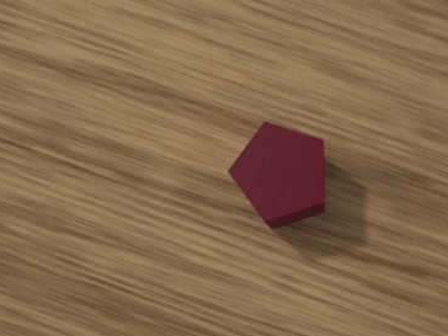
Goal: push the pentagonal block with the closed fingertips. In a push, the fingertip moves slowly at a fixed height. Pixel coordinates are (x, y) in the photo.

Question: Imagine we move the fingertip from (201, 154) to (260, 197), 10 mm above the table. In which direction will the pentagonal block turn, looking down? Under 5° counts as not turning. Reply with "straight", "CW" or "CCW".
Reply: CCW
